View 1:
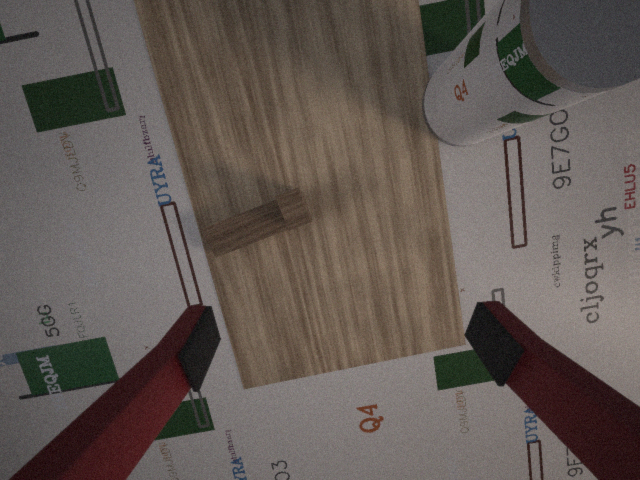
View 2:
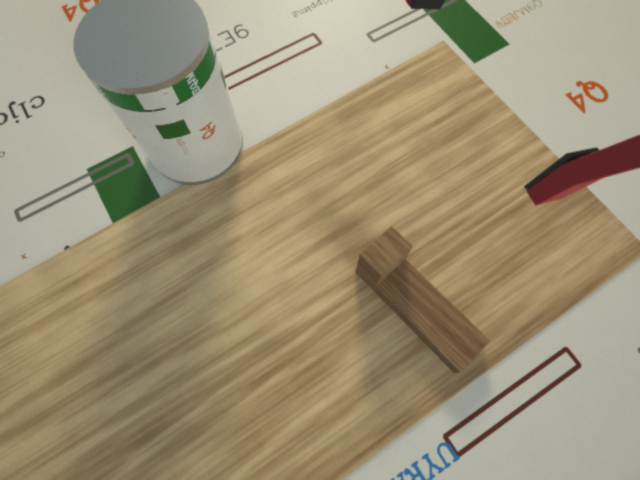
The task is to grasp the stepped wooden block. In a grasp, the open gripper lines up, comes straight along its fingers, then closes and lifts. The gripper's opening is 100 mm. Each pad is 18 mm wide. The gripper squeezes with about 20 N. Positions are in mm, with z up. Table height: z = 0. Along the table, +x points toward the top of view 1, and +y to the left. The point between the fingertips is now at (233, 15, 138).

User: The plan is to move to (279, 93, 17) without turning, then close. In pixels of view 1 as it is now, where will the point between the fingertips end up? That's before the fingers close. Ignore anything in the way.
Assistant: (238, 205)

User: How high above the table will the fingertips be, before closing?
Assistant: 17 mm

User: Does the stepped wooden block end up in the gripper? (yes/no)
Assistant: no

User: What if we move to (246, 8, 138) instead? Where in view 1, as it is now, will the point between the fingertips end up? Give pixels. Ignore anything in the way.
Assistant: (363, 289)

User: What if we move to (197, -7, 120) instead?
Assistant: (385, 373)

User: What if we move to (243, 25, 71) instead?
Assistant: (317, 260)

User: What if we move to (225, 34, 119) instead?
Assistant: (299, 318)
